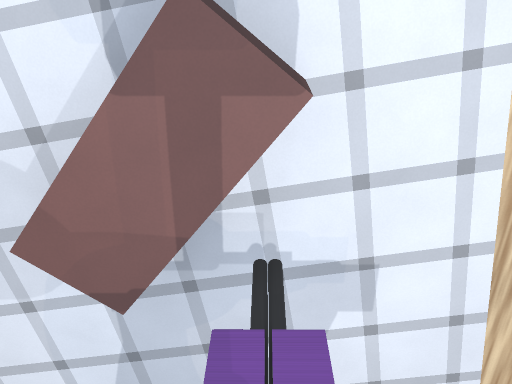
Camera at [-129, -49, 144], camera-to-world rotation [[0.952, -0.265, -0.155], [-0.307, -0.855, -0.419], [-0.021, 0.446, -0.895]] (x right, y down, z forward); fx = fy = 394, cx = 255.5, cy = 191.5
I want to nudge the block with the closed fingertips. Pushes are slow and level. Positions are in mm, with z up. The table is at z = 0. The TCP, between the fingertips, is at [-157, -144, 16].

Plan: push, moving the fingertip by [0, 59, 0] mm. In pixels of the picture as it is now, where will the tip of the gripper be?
[217, 135]

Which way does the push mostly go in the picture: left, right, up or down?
up

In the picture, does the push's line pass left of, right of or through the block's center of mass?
Right of it

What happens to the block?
It slides, and turns counterclockwise by about 20° (seen from above).
